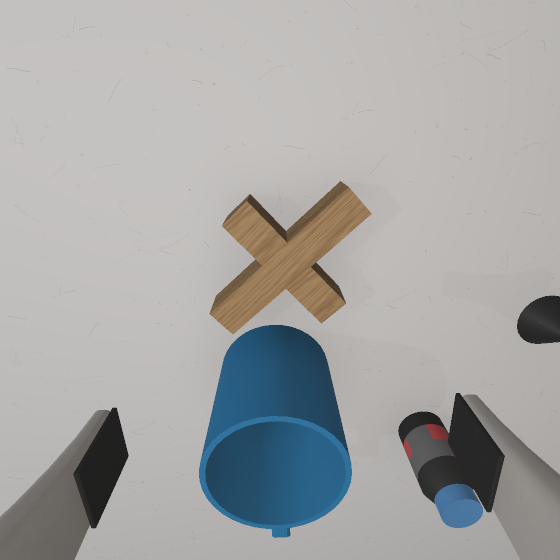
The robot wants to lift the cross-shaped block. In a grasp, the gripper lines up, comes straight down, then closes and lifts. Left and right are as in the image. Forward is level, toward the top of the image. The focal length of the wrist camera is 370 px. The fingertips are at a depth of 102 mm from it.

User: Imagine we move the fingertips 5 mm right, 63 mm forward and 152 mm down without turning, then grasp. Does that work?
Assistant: No
